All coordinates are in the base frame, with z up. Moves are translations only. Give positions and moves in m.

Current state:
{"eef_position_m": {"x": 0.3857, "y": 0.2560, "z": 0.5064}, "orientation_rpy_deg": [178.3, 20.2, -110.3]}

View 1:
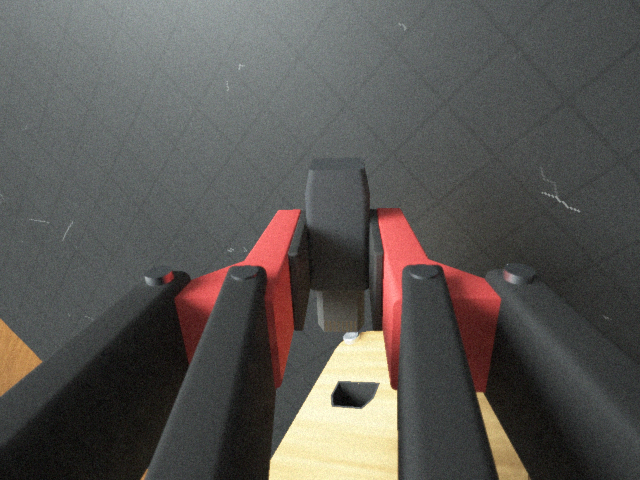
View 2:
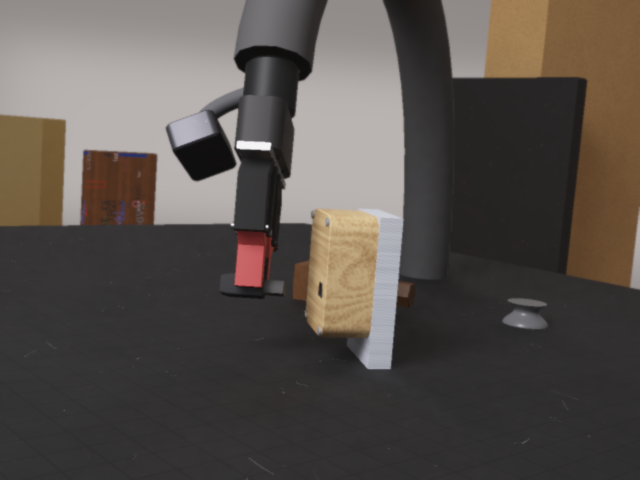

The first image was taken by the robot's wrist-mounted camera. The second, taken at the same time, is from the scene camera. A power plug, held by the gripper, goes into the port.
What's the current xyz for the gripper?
{"x": 0.3857, "y": 0.2560, "z": 0.5064}
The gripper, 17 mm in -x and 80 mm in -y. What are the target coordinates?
{"x": 0.3687, "y": 0.1760, "z": 0.5064}
